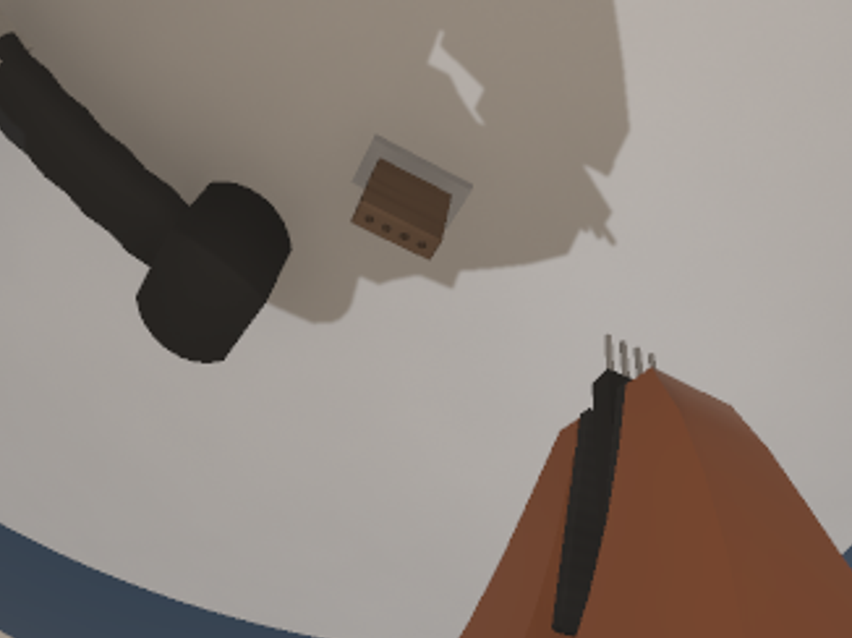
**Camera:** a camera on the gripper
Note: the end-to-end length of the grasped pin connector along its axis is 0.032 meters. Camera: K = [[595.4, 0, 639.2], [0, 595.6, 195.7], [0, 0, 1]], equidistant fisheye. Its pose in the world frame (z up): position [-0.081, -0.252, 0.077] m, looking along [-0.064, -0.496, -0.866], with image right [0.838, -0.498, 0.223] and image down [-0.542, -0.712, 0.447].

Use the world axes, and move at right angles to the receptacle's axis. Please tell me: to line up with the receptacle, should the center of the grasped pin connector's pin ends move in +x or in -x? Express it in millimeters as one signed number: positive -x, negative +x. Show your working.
Move right ≈ -31.9 mm, along [0.78, -0.62, 0.07]
Move away from the camera ≈ -15.7 mm, along [-0.61, -0.78, -0.13]
x: -31.9 × 0.78 + -15.7 × -0.61 = -15.3 mm
Answer: 15.3
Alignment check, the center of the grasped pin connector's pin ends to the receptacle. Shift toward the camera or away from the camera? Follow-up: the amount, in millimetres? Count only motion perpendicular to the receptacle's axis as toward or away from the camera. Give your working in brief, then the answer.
Tip at [630, 346], receptacle at [395, 233]
Gap along the axis ≈ 3.4 mm
Pushed straight in, it lands at [627, 329]
Its miss has a component of 85.9 px away from the camera
Scale that way ≈ 5.47 px/mm
Offset = 85.9 / 5.47 = 15.7 mm
Answer: Toward, 15.7 mm
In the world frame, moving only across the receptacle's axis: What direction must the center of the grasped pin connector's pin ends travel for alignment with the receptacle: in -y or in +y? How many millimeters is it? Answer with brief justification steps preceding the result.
Move right ≈ -31.9 mm, along [0.78, -0.62, 0.07]
Move away from the camera ≈ -15.7 mm, along [-0.61, -0.78, -0.13]
y: -31.9 × -0.62 + -15.7 × -0.78 = 32.0 mm
Answer: +y, 32.0 mm
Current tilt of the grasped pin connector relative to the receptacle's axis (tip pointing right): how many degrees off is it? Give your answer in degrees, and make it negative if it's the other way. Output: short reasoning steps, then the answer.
Tip at [630, 346]
10 mm back along its center line: [635, 401]
If it were straight, that would be at [639, 402]
The difference has a component of 3.6 px left
At about 7.54 px/mm, that's 3.6 / 7.54 = 0.5 mm
Its back end leans asin(0.5 / 10) = 3° that way, so its tip points right
Answer: 3
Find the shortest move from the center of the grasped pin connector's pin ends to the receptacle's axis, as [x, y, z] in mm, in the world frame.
[-15.3, 32.1, -0.2]
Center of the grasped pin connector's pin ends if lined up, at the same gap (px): [390, 250]
